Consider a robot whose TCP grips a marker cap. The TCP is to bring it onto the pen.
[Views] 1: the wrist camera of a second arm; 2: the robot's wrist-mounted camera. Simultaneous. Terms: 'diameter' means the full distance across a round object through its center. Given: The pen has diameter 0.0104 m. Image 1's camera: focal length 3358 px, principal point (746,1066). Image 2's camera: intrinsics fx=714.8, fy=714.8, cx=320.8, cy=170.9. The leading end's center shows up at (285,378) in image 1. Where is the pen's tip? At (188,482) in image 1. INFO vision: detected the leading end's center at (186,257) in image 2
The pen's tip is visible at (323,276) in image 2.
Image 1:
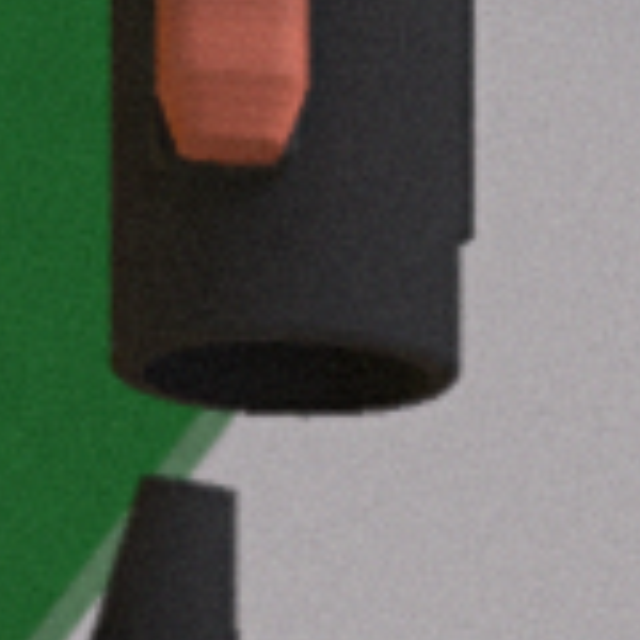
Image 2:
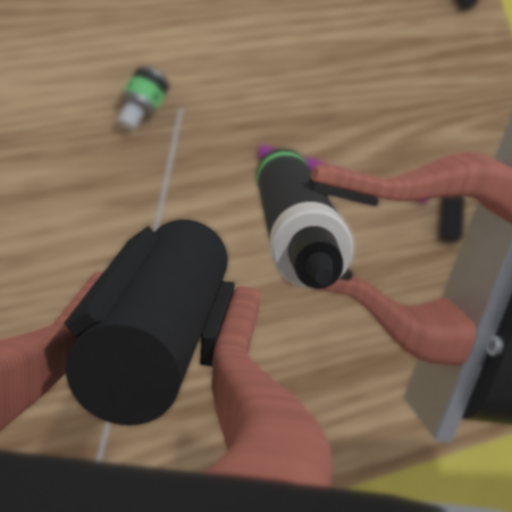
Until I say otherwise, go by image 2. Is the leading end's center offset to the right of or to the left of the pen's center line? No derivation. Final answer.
Left

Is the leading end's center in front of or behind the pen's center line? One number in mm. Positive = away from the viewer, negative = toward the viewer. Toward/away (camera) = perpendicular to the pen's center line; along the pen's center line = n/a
-9.2

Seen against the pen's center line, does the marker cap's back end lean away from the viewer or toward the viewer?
Away

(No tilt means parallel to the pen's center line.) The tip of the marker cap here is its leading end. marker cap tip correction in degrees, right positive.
-10

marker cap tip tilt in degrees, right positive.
10

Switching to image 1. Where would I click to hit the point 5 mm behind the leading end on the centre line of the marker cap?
(286,254)

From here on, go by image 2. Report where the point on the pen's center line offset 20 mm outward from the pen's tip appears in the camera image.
(341,319)

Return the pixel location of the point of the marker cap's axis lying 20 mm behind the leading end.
(155,316)

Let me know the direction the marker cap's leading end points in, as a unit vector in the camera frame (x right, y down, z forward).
[0.04, -0.29, 0.95]

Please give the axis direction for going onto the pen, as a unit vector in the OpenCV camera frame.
[-0.13, -0.18, 0.97]

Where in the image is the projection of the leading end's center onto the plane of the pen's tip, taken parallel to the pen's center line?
(188,246)

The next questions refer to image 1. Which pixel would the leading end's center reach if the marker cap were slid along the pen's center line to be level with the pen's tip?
(263,532)

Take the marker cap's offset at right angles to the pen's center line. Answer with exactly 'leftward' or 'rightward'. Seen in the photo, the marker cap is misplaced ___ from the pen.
rightward

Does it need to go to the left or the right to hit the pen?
left

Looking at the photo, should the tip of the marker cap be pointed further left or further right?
It should be pointed further left.

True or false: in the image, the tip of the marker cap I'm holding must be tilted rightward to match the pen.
False
